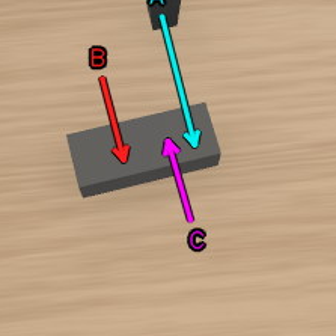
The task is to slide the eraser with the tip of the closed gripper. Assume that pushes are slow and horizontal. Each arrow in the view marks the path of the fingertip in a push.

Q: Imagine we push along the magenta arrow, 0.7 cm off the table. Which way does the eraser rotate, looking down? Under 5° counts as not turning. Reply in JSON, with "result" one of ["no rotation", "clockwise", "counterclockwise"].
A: {"result": "counterclockwise"}
